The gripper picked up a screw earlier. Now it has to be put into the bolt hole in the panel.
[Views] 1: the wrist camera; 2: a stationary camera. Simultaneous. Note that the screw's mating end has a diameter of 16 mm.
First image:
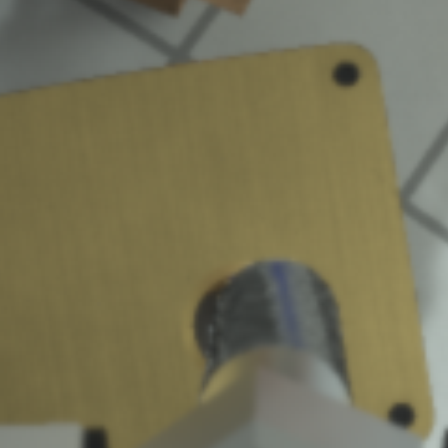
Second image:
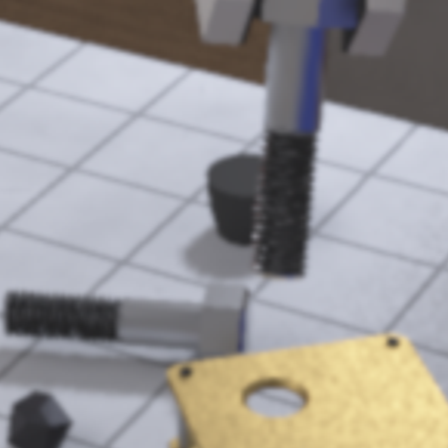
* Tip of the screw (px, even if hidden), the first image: [276, 316]
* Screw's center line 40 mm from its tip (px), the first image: [275, 424]
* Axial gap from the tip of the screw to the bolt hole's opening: 39.1 mm
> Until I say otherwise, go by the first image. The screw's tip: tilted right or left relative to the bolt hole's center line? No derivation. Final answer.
Right
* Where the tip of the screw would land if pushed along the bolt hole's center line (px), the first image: [247, 331]
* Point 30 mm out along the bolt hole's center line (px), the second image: [278, 305]
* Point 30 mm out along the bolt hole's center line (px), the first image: [267, 312]
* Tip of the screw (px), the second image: [278, 274]
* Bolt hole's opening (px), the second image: [275, 397]
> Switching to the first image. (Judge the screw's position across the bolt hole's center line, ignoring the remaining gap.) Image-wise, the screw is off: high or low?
Low
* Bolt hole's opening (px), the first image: [246, 325]
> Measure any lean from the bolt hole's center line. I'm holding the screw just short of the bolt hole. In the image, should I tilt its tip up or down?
Down
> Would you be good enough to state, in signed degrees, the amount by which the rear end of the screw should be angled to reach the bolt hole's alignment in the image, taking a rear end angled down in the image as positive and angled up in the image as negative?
-19°
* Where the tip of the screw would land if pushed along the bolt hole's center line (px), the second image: [274, 395]
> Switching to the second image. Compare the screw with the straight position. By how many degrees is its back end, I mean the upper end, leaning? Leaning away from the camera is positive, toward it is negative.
+20°
